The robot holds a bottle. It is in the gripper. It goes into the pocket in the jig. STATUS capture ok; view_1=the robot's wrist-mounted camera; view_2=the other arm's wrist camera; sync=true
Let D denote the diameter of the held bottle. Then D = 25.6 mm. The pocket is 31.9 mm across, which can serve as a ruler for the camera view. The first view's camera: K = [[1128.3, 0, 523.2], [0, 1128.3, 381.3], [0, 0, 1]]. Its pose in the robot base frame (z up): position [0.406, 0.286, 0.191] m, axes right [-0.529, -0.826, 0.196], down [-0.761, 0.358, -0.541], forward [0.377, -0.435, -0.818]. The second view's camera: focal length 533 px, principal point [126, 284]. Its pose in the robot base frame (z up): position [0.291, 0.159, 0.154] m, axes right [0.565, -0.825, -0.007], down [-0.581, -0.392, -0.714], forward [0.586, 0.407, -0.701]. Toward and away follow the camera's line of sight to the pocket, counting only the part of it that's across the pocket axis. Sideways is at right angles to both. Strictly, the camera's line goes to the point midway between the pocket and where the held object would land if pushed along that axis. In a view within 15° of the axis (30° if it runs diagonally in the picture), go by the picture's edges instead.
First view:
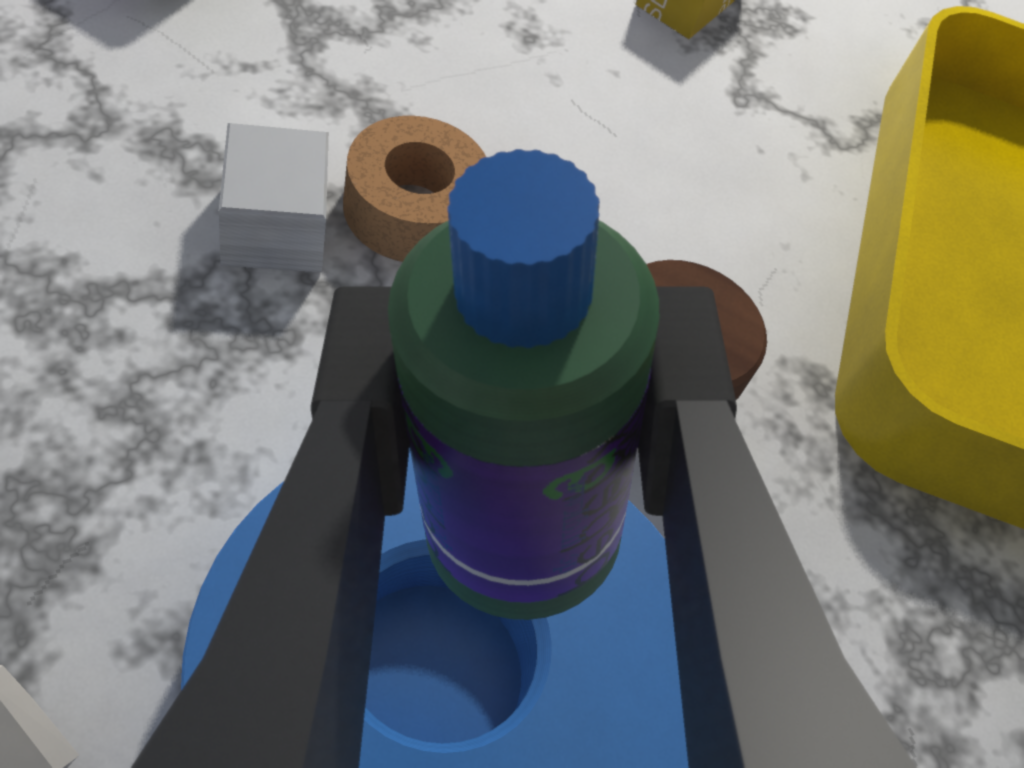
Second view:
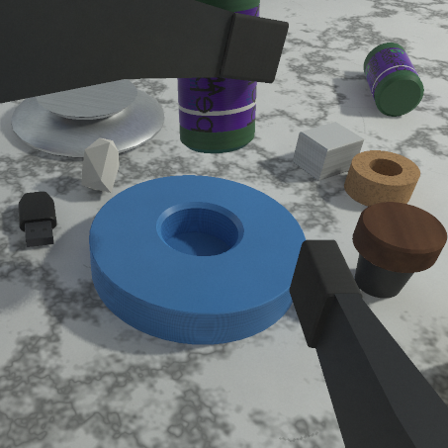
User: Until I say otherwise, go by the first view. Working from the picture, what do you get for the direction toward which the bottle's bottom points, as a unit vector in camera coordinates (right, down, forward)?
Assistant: [0.00, 0.54, 0.84]
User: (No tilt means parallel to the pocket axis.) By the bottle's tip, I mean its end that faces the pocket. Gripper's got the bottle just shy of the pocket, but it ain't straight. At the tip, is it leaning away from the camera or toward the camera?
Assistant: Away
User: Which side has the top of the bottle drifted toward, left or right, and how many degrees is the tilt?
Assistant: Left, 10.3°
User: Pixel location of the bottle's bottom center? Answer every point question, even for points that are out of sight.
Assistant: [523, 532]
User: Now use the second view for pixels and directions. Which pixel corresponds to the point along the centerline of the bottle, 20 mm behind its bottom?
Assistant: [216, 82]
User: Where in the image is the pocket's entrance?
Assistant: [199, 227]
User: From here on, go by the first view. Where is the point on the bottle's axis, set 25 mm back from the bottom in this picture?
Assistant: [523, 439]
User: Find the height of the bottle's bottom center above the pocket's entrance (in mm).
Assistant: 41
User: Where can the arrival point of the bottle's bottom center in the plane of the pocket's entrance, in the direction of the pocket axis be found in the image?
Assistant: [473, 643]
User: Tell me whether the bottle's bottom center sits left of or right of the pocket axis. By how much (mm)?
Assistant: 5 mm right
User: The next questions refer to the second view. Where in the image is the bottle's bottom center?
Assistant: [216, 142]
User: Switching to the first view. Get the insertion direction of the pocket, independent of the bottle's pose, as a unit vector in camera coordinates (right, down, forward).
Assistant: [-0.20, 0.54, 0.82]
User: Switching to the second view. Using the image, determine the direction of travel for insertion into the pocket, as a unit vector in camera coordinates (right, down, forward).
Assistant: [0.01, 0.71, 0.70]
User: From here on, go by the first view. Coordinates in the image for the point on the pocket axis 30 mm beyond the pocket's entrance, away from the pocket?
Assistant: [472, 564]
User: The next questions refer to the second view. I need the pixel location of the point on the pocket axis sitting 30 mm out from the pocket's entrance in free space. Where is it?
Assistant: [207, 163]
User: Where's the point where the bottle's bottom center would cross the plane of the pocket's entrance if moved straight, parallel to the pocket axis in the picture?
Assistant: [205, 234]
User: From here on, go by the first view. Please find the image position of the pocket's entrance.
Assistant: [443, 640]
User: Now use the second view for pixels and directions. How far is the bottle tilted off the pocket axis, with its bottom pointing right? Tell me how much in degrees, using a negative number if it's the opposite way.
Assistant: +6.9
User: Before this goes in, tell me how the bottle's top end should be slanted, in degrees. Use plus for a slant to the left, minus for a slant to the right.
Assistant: -6.9°
